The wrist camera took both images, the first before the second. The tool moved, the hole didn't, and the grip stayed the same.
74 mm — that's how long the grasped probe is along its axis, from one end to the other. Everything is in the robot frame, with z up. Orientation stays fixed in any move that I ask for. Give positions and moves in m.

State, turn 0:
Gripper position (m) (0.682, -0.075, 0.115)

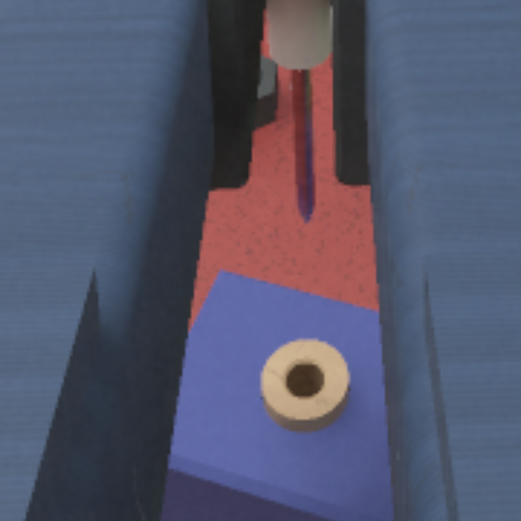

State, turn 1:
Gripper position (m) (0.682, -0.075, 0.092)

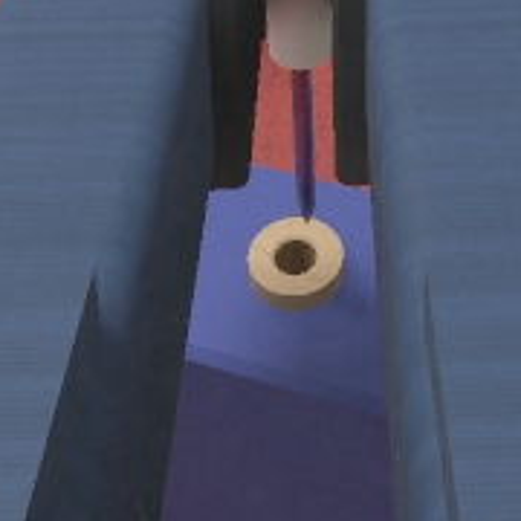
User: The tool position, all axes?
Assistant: (0.682, -0.075, 0.092)
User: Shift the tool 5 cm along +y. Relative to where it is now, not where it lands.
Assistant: (0.000, 0.050, 0.000)
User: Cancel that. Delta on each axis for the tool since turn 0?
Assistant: (0.000, 0.000, -0.023)
